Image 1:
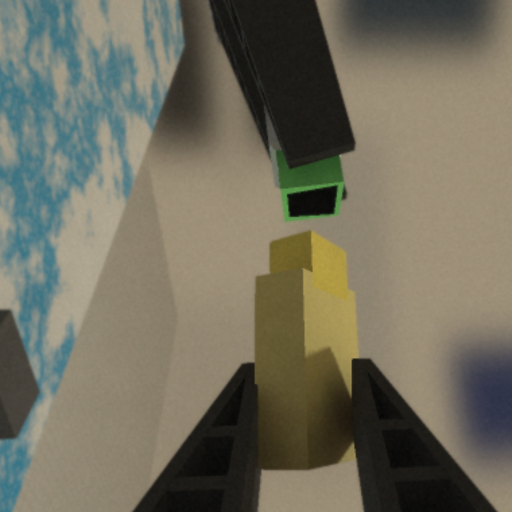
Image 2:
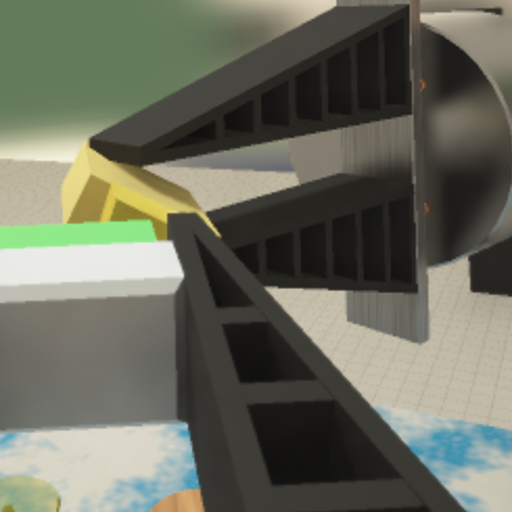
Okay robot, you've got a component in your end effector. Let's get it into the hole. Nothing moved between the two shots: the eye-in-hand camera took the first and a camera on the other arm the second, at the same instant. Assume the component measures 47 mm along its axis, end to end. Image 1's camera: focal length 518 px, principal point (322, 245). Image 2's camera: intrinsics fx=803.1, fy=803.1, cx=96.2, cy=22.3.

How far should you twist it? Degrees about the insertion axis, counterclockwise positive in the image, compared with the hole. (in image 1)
-28

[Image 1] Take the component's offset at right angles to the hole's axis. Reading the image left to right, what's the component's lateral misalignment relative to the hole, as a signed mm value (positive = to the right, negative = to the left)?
-2.6 mm

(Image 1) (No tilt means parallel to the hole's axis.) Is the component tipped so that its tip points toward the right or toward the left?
Its tip points toward the right.

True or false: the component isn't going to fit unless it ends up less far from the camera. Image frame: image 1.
False
